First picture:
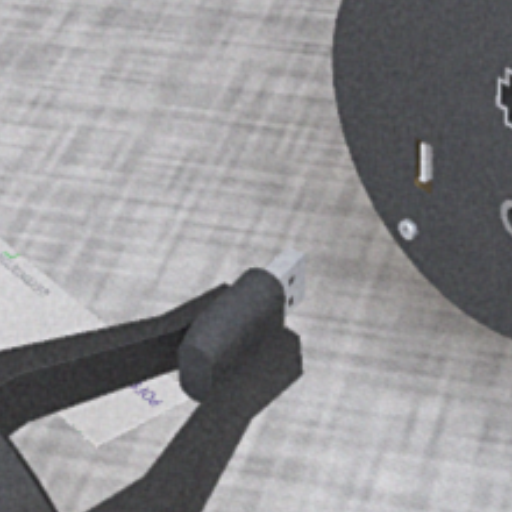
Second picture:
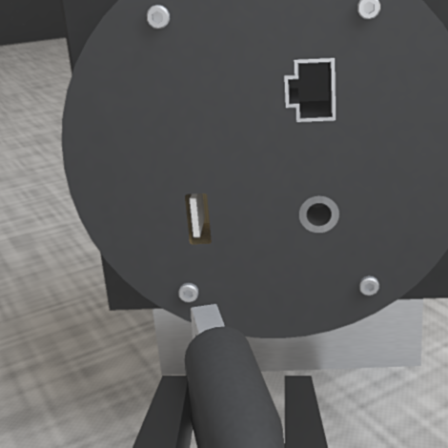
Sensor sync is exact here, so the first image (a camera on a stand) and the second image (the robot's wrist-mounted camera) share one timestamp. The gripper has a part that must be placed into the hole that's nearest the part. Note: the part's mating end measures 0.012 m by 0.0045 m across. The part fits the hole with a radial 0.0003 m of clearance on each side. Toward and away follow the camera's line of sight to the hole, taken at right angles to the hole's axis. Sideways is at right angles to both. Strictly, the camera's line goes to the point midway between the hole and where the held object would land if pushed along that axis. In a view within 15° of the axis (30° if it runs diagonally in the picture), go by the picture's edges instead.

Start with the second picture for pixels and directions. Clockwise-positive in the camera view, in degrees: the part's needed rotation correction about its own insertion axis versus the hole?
-3°
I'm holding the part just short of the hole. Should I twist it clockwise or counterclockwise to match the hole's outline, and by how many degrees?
Counterclockwise, 3 degrees.
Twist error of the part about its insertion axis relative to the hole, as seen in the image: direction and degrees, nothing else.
clockwise 3°
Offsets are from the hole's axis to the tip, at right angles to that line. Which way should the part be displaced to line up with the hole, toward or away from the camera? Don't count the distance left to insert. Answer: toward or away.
toward
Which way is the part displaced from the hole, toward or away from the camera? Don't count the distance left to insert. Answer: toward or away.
away
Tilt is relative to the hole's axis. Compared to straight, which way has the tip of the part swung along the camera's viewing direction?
Away from the camera
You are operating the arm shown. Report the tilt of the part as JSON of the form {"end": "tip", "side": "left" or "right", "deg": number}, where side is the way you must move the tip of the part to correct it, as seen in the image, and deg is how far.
{"end": "tip", "side": "right", "deg": 16}
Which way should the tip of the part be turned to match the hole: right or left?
Right
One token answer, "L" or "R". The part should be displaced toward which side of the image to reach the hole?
L
